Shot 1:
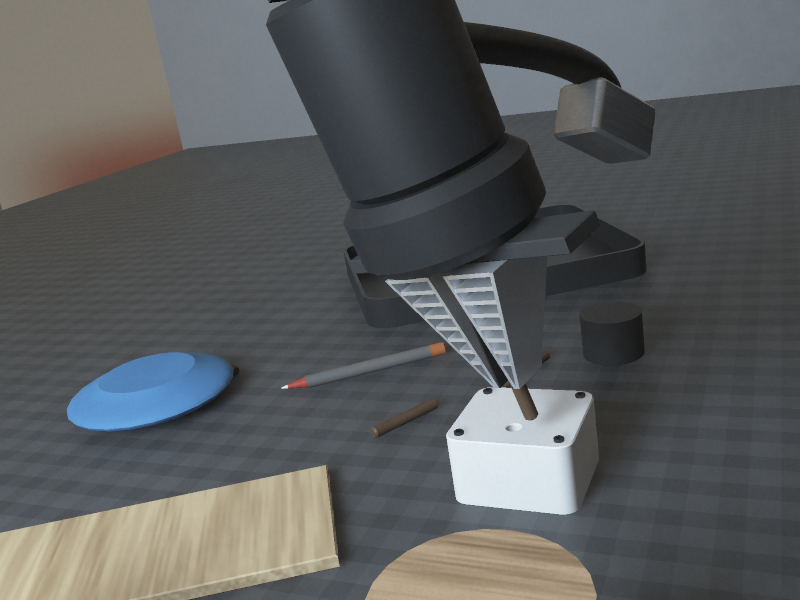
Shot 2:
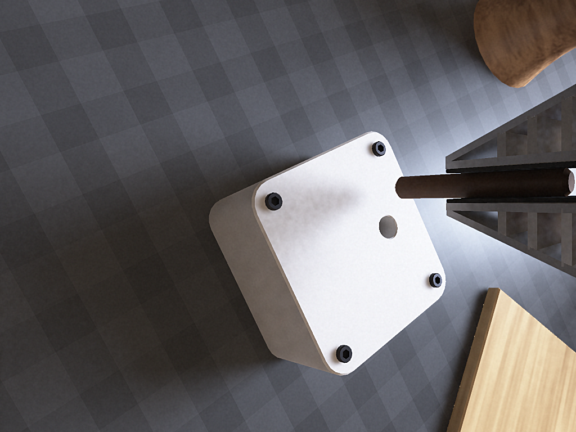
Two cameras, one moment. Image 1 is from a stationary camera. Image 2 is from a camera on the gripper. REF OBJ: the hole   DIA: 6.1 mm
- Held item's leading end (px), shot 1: [532, 417]
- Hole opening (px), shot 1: [513, 427]
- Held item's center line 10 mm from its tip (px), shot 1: [522, 396]
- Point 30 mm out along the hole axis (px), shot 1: [504, 357]
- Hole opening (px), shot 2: [388, 227]
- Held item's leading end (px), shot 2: [399, 187]
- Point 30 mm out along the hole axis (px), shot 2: [486, 210]
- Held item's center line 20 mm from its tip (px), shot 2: [475, 185]
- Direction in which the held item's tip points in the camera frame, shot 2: [-0.67, -0.02, 0.74]
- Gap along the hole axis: 6.5 mm
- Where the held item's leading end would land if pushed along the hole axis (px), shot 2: [382, 192]
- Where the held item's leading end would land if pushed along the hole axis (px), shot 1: [534, 432]
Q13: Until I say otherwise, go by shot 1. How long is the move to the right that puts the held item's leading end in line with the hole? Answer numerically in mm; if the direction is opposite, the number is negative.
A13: -7.5
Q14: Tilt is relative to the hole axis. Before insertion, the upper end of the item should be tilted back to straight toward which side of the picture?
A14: Right
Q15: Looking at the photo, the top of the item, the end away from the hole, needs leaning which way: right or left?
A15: right
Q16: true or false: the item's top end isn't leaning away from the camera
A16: true
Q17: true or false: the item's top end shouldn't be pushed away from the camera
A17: false
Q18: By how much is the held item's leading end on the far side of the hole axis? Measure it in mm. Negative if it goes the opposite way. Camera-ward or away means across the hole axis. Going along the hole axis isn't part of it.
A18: -5.8
